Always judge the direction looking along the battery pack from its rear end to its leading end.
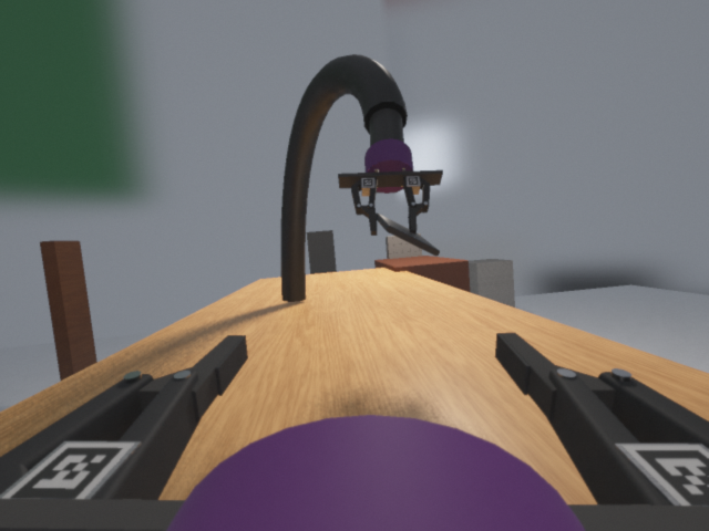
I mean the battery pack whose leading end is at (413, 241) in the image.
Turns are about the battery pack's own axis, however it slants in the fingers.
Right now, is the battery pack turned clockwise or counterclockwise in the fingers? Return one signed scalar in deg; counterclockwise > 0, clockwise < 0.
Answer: 29.1
